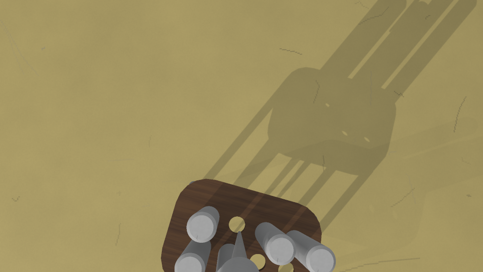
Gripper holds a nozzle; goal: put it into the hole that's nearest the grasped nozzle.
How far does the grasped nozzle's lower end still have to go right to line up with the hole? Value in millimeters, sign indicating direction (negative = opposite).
0.0
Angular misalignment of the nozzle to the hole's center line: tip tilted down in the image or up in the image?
Up
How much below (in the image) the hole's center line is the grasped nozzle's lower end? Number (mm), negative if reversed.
0.1
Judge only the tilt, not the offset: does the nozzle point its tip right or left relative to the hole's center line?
Right
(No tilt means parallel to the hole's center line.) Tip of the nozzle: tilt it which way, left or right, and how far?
2° to the left
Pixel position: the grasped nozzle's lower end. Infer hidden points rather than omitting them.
(239, 232)
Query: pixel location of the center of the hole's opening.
(237, 225)
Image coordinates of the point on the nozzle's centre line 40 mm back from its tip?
(239, 265)
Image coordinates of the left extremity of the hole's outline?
(228, 225)
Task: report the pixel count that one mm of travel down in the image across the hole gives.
2.3
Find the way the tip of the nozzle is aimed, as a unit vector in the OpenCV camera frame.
[0.00, 0.05, 1.00]
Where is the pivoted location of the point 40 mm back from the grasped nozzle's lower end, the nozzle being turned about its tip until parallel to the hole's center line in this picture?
(244, 249)
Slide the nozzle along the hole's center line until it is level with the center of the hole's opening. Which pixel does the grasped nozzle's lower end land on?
(237, 225)
